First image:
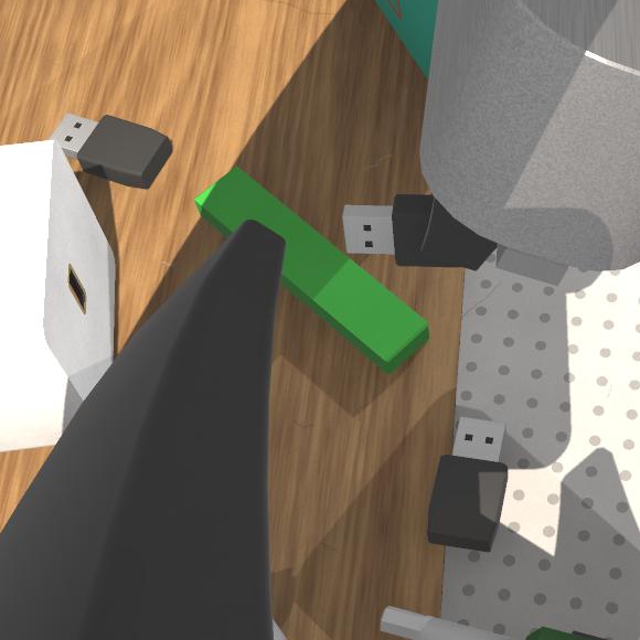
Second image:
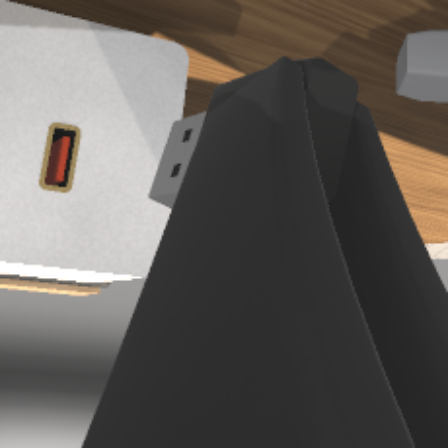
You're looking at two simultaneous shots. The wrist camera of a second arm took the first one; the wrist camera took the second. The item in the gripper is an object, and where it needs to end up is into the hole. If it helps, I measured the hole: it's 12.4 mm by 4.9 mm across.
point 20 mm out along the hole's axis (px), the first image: (159, 279)
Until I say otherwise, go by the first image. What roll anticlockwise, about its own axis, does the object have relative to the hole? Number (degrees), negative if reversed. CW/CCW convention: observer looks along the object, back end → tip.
-13.0
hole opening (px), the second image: (60, 157)
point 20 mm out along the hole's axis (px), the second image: (88, 141)
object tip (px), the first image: (345, 229)
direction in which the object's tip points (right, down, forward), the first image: [-1.00, -0.02, 0.00]
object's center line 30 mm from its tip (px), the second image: (307, 131)
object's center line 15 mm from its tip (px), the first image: (407, 230)
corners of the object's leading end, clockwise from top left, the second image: (172, 120), (196, 133), (172, 210), (146, 197)
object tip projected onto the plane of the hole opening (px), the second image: (49, 211)
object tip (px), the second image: (172, 164)
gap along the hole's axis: 6.7 cm
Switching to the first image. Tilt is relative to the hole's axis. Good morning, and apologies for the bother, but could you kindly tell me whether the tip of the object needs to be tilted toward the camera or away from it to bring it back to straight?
Toward
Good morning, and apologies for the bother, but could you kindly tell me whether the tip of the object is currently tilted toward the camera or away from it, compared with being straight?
Away
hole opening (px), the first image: (77, 289)
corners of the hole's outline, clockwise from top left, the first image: (69, 267), (84, 294), (84, 311), (69, 284)
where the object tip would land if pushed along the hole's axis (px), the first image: (62, 262)
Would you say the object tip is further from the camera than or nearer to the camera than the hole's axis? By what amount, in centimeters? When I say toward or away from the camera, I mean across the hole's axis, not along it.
nearer, 0.9 cm
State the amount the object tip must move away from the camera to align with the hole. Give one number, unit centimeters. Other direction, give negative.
0.9
